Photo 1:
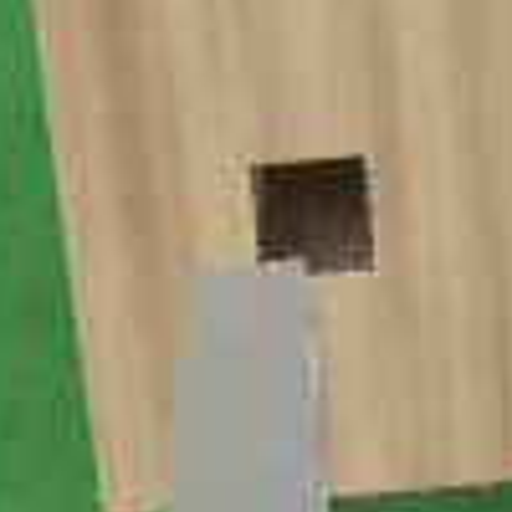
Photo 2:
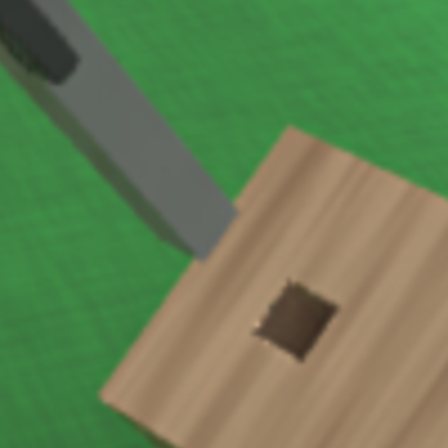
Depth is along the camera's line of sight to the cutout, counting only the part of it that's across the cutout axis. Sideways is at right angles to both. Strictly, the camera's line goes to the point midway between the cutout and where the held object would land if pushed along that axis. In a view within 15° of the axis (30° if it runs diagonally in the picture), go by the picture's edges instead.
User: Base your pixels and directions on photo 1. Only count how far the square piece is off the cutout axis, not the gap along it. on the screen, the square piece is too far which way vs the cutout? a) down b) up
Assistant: a
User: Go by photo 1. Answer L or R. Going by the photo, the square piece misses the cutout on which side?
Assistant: L
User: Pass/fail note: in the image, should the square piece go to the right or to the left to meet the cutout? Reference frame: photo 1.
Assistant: To the right
